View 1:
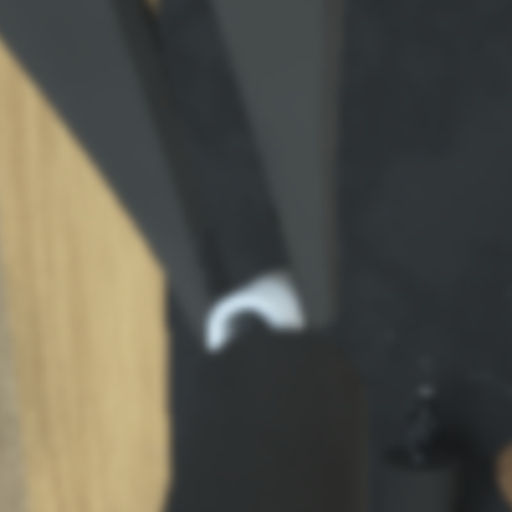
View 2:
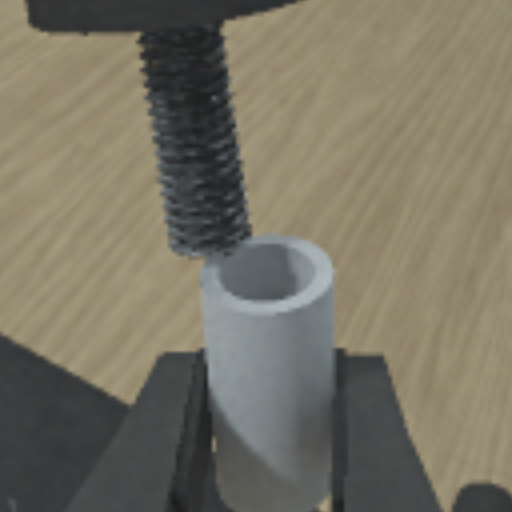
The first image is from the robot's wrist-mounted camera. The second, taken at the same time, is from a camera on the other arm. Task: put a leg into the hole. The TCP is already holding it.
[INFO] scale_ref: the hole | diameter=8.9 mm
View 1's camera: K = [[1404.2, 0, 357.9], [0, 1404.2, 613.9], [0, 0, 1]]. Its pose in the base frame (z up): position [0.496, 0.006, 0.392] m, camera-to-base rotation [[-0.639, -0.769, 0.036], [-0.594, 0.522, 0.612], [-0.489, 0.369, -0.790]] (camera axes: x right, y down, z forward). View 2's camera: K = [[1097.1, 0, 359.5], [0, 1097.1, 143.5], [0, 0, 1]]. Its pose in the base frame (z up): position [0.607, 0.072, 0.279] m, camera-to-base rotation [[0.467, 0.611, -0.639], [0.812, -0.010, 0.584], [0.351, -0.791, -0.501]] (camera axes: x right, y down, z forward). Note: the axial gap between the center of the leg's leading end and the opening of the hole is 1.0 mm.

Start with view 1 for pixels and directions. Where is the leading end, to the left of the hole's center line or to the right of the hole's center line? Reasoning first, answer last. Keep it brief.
Leading end at (286, 350), hole at (247, 336)
Gap along the axis ≈ 1.0 mm
Pushed straight in, it lands at (287, 348)
Its miss has a component of 39.5 px right
Scale that way ≈ 6.48 px/mm
Offset = 39.5 / 6.48 = 6.1 mm
Answer: right
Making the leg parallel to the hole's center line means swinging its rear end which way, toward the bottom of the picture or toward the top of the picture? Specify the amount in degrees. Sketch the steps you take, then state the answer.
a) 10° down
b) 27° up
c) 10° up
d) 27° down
Leading end at (286, 350)
30 mm back along its center line: (276, 434)
If it were straight, that would be at (238, 394)
The difference has a component of 40.0 px toward the bottom of the picture
At about 7.48 px/mm, that's 40.0 / 7.48 = 5.3 mm
Its rear end leans asin(5.3 / 30) = 10° that way, so its leading end points toward the top of the picture
Answer: c
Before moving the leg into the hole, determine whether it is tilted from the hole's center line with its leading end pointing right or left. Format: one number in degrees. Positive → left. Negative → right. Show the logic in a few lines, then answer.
Leading end at (286, 350)
30 mm back along its center line: (276, 434)
If it were straight, that would be at (238, 394)
The difference has a component of 35.0 px right
At about 7.44 px/mm, that's 35.0 / 7.44 = 4.7 mm
Its rear end leans asin(4.7 / 30) = 9° that way, so its leading end points left
Answer: +9
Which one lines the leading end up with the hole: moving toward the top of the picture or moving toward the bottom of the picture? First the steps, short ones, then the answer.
Leading end at (286, 350), hole at (247, 336)
Gap along the axis ≈ 1.0 mm
Pushed straight in, it lands at (287, 348)
Its miss has a component of 11.4 px toward the bottom of the picture
Scale that way ≈ 6.63 px/mm
Offset = 11.4 / 6.63 = 1.7 mm
Answer: up
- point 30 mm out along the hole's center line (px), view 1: (194, 377)
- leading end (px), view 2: (211, 241)
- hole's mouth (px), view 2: (267, 272)
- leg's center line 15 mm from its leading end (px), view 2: (188, 86)
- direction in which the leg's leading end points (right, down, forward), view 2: [0.10, 0.95, 0.30]
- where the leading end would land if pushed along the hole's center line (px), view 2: (211, 250)
